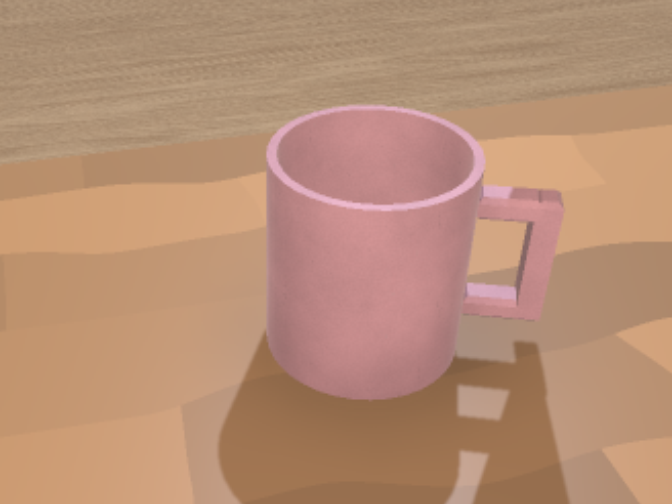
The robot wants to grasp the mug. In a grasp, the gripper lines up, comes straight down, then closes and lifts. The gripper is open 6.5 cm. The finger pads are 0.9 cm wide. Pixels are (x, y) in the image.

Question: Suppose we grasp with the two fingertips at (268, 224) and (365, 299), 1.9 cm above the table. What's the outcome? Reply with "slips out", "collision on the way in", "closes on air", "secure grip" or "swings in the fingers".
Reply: secure grip
